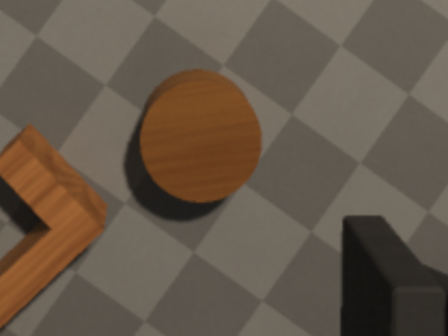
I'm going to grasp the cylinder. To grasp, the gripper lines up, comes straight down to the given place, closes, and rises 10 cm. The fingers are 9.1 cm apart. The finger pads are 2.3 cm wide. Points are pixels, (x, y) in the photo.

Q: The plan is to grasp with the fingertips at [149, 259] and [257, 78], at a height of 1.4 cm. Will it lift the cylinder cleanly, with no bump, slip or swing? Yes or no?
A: Yes
